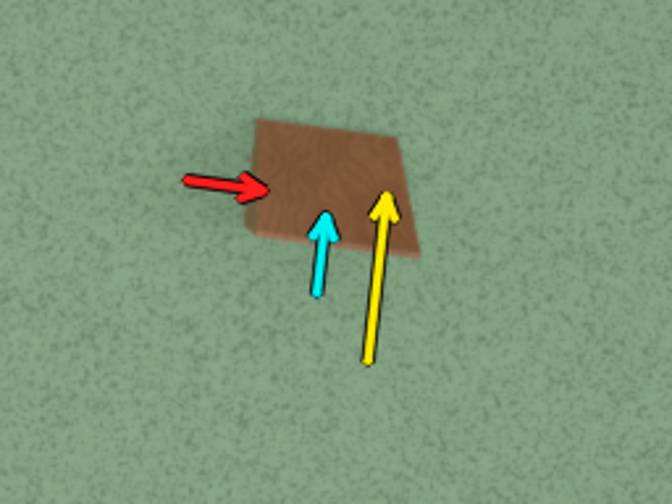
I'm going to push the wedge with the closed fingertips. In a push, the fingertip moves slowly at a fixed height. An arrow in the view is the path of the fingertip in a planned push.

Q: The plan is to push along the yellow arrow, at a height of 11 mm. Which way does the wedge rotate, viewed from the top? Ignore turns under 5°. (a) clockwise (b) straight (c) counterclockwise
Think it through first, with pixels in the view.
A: The push goes from (368, 361) to (386, 196).
In the view, it goes mostly up.
The center of mass is at (325, 198).
The push's line passes right of the center of mass.
Pushing up, right of the center of mass, turns it counterclockwise.
Answer: c
